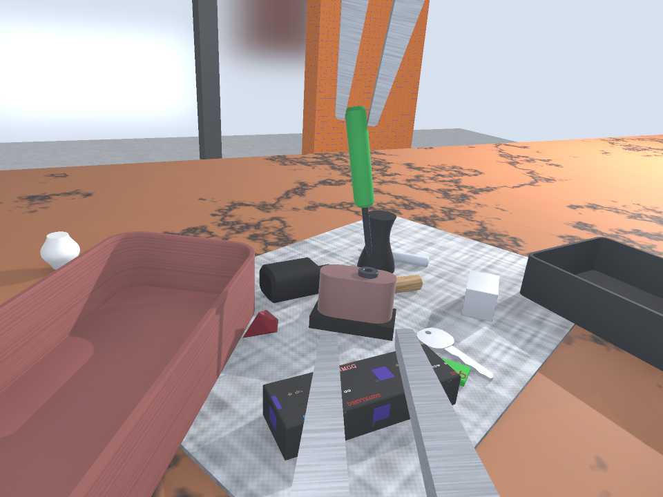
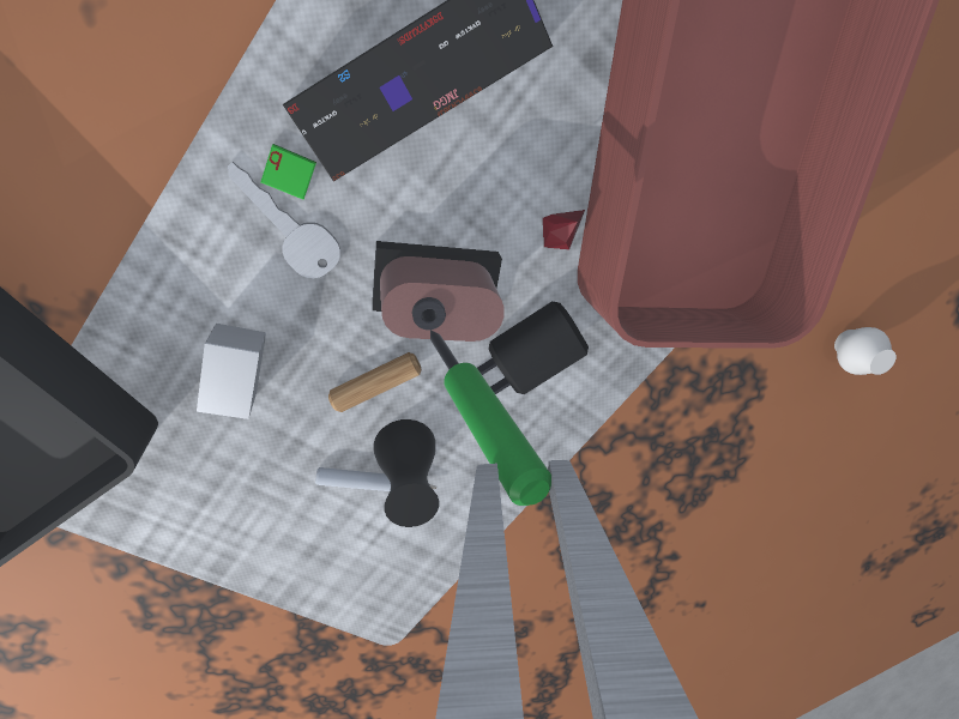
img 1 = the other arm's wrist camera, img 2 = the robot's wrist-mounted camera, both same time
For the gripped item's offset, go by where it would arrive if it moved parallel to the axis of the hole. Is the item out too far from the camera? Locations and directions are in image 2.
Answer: Yes

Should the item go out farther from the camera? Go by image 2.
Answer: No

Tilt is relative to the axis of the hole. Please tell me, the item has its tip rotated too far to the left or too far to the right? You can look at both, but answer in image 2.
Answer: Too far to the left.

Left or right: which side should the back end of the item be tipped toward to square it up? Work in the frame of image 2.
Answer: Left

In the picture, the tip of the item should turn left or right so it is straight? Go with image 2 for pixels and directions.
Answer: right
